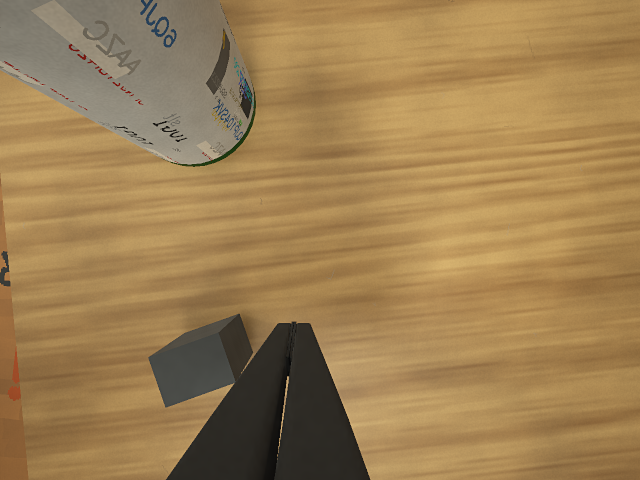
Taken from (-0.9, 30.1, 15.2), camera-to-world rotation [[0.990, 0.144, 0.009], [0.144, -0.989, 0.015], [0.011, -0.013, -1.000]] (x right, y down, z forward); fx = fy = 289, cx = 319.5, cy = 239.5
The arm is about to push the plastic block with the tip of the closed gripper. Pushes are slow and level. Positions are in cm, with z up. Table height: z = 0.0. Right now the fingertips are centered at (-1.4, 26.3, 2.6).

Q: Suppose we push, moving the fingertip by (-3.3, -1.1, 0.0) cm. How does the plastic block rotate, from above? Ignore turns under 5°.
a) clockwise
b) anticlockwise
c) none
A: b

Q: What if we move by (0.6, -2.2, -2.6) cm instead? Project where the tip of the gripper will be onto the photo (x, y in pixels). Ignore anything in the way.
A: (303, 357)

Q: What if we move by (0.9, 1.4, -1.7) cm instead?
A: (318, 293)

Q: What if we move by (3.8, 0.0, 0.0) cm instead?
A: (381, 342)

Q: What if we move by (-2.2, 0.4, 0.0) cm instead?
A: (244, 313)
